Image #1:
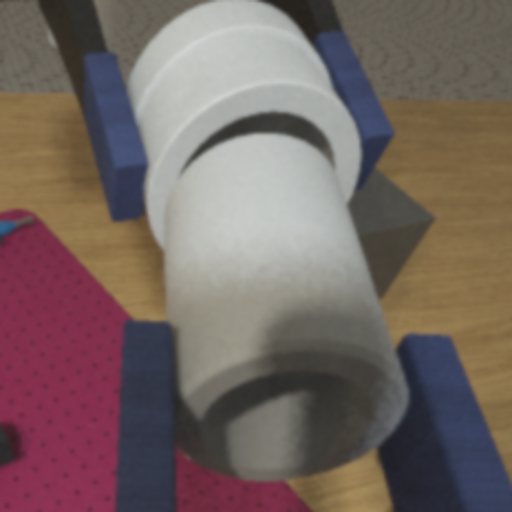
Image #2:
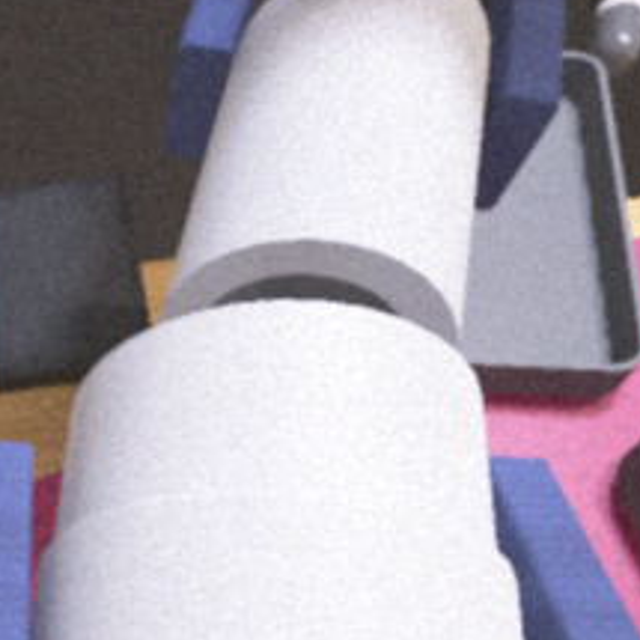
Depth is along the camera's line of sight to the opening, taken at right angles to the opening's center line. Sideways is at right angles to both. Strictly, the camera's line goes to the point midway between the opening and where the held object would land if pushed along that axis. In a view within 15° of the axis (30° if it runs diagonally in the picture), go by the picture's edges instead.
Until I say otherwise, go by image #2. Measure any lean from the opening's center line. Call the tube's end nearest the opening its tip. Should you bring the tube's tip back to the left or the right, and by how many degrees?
The right, 8°
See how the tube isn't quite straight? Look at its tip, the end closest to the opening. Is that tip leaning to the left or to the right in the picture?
Left
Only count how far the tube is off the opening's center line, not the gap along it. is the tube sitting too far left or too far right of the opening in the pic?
too far right
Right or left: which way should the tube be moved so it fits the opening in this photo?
left
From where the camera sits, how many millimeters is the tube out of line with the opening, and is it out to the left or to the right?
4.5 mm, to the right
